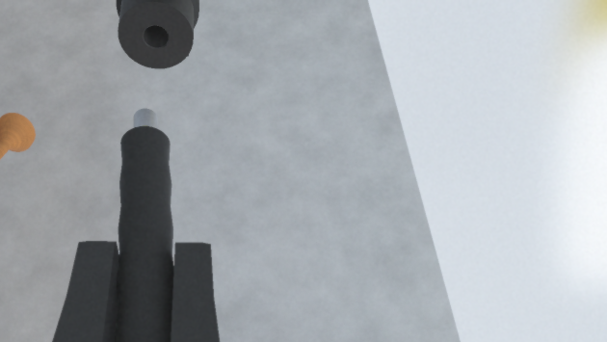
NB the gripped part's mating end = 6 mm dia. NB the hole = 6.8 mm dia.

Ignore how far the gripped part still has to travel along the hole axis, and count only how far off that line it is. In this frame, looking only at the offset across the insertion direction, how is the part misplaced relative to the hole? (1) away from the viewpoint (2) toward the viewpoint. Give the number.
1

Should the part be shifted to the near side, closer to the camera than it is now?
Yes

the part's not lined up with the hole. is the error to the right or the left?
to the left

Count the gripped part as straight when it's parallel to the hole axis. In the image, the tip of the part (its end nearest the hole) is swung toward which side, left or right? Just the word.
left

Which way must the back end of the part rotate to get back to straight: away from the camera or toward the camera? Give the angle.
Away from the camera, 4°

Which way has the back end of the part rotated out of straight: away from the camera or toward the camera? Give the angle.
Toward the camera, 4°
